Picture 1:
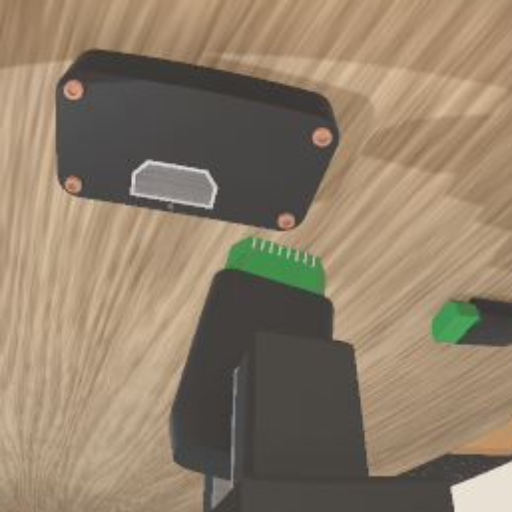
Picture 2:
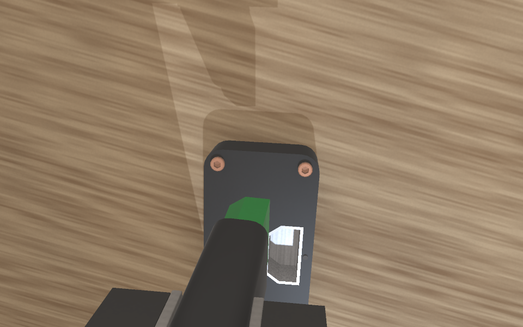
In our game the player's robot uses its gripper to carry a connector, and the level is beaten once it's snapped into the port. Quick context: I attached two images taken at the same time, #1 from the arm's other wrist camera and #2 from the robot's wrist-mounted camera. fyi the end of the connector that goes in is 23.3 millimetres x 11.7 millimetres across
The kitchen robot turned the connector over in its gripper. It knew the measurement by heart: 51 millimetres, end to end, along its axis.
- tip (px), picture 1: (277, 263)
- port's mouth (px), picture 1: (174, 184)
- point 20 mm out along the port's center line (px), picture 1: (165, 231)
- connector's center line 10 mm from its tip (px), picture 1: (272, 293)
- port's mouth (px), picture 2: (283, 255)
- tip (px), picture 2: (249, 229)
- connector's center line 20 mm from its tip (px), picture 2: (235, 277)
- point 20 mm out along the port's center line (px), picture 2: (281, 284)
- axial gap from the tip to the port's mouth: 3.47 cm
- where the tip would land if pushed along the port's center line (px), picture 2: (259, 189)
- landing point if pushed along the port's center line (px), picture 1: (273, 173)

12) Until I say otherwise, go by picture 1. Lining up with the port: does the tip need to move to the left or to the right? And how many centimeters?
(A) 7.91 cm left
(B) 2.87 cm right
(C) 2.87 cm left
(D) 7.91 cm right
C

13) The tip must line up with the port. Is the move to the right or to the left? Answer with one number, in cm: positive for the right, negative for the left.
-2.87

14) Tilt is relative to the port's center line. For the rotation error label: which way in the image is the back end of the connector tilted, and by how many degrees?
Left, 10°

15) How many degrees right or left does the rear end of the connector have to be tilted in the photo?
10° right.

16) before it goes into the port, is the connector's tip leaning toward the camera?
no

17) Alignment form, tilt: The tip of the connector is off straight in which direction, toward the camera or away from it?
The tip is off straight by 6° away from the camera.

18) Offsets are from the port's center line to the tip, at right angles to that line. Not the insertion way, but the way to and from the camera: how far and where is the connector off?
6.6 mm too close to the camera

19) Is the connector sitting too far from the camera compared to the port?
No
